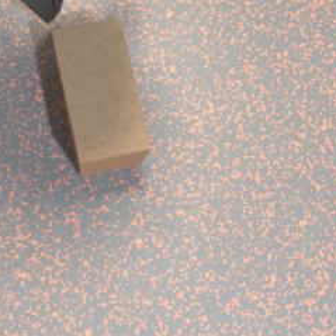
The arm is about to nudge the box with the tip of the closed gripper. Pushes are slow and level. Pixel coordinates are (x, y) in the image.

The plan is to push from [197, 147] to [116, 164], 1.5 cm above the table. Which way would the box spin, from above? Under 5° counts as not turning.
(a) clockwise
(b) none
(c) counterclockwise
a
